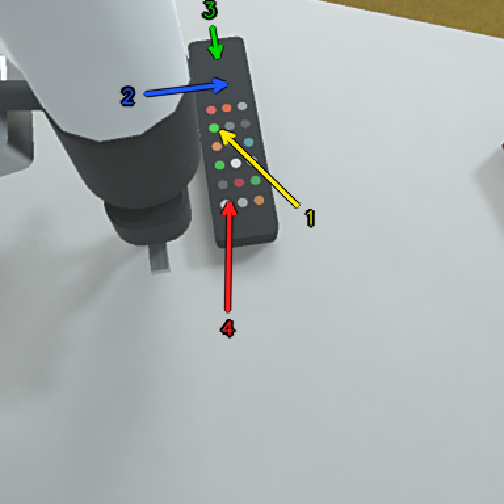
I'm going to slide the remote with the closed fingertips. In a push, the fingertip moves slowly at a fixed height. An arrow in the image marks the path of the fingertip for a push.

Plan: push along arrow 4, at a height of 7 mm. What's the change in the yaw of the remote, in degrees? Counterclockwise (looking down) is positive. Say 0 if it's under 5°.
0
